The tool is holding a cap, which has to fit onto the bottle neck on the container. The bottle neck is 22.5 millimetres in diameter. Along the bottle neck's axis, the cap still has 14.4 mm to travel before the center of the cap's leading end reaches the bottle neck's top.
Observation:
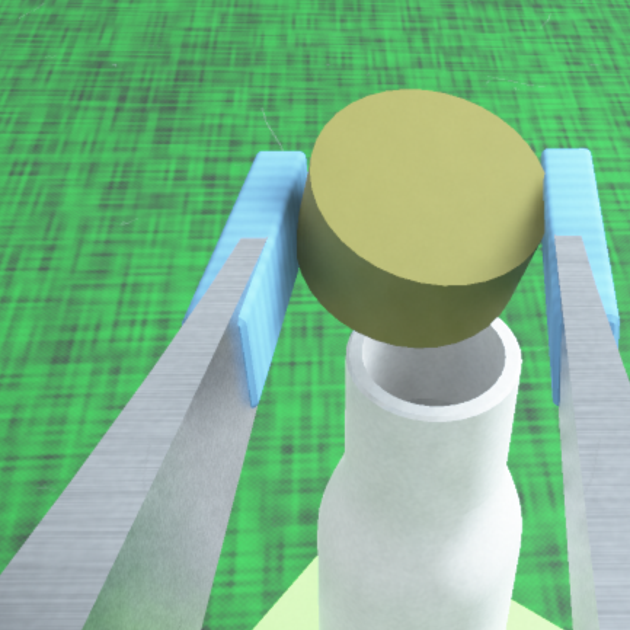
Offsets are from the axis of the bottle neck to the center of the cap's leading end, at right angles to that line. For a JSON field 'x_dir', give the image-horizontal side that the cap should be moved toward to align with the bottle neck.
right

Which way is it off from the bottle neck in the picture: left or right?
Left

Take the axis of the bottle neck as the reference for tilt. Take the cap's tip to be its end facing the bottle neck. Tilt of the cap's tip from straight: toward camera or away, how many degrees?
Away, 15°

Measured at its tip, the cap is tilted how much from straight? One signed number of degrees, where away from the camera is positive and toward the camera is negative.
+15°

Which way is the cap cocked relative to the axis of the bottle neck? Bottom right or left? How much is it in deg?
10 degrees left

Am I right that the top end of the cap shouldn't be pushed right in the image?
Yes

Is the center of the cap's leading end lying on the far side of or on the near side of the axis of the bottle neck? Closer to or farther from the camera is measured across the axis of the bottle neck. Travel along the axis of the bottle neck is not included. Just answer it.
far side
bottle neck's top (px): [434, 351]
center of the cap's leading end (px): [408, 249]
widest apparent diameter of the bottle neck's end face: 168 px
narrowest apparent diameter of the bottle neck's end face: 120 px
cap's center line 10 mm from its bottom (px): [426, 201]
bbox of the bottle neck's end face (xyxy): [349, 295, 517, 416]
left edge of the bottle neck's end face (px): [349, 346]
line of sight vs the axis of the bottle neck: 45 degrees
